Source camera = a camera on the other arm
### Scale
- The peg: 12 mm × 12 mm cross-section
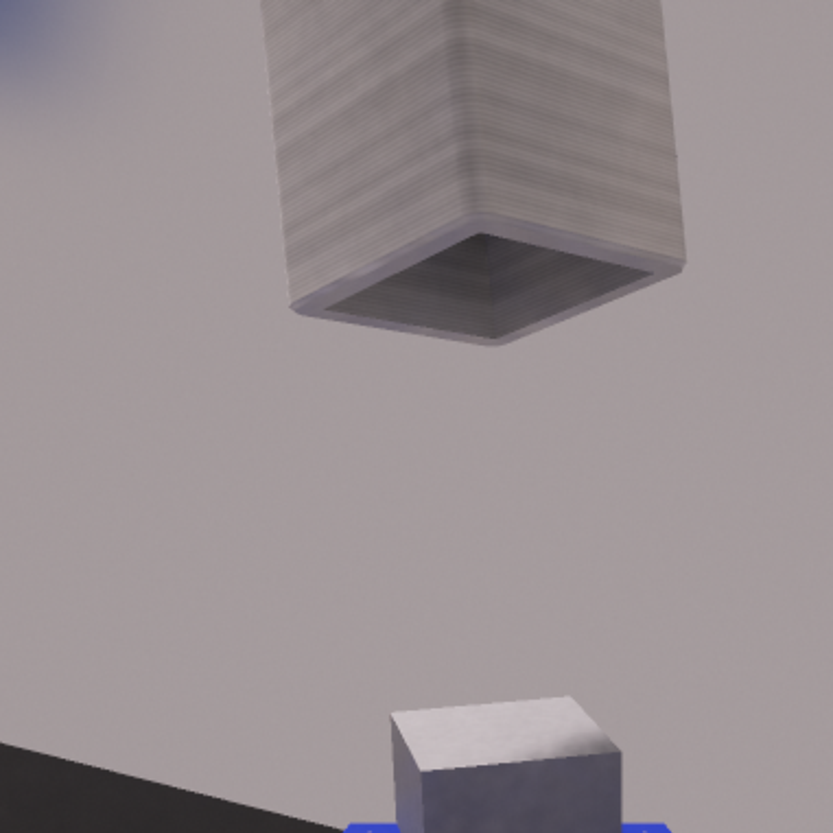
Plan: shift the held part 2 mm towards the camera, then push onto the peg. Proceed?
No. That move goes the wrong way. Swing the held part's back end 4° right and 20° towards the camera, pivoting on its leading end. Roll it 32° clockwise, as seen from its back end. Move the held part 2 mm away from the camera. Then guide it straight on.
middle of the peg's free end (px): x=500, y=731
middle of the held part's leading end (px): x=488, y=291
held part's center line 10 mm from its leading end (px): x=470, y=109
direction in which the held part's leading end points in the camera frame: [0.10, 1.00, -0.01]
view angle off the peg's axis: 72°
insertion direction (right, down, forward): [0.03, 0.94, 0.34]
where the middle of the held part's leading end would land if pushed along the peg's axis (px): x=502, y=742
